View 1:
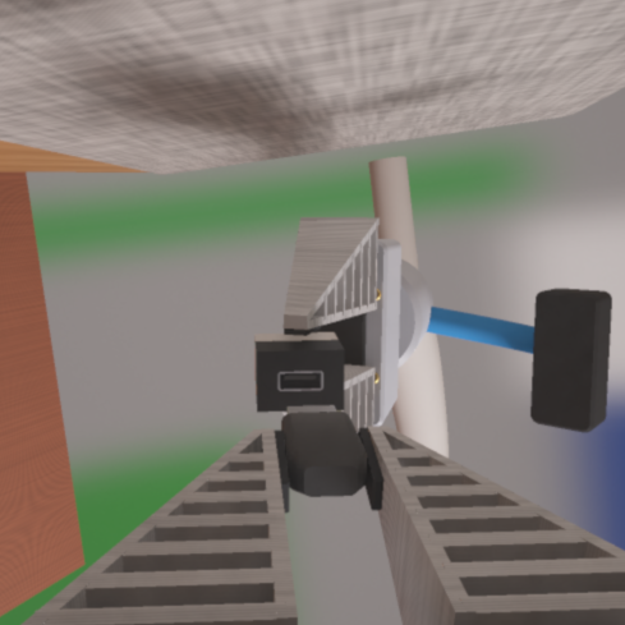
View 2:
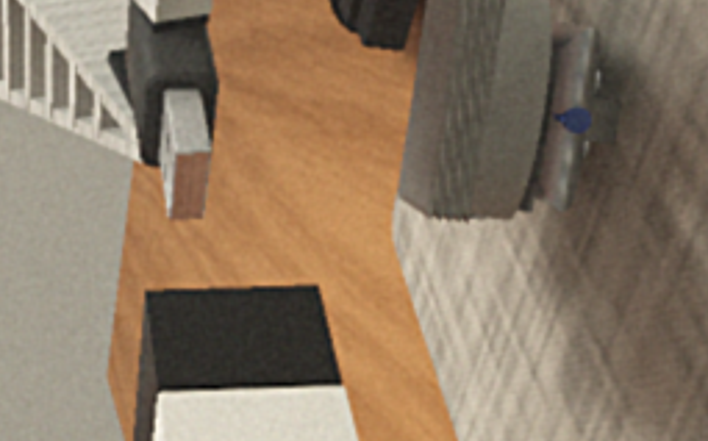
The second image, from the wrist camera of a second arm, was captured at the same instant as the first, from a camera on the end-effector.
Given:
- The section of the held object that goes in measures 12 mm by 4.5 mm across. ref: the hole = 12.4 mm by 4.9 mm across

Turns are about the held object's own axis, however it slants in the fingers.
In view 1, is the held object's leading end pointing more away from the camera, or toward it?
away
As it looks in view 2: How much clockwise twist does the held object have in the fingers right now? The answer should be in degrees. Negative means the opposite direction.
0
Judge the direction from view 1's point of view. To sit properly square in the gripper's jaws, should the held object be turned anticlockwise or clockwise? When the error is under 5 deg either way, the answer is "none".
none
